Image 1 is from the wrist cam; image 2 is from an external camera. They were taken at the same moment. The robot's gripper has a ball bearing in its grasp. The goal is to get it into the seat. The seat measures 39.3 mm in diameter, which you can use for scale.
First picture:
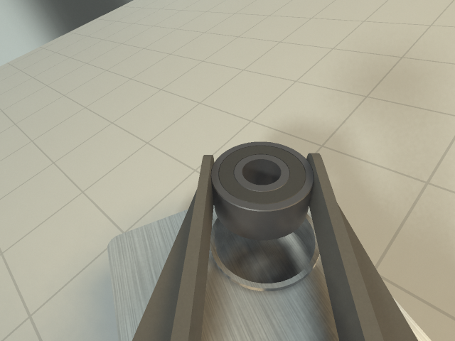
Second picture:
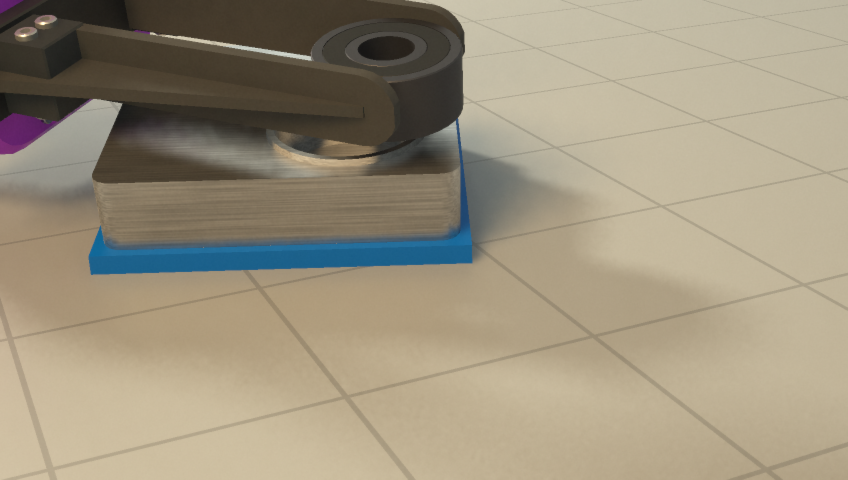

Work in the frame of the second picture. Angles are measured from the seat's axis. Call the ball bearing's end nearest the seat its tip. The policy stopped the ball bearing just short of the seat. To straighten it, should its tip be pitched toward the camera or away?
Its tip should be pitched toward the camera.

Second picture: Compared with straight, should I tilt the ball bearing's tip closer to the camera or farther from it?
Closer to the camera.

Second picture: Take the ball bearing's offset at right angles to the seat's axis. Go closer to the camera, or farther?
Farther.

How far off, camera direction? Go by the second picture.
5.2 mm too close to the camera.

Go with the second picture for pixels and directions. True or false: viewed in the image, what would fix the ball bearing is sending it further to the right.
False

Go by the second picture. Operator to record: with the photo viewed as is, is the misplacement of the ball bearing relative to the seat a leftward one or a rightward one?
Rightward

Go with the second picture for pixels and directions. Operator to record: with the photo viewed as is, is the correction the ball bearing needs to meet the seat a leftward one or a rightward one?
Leftward
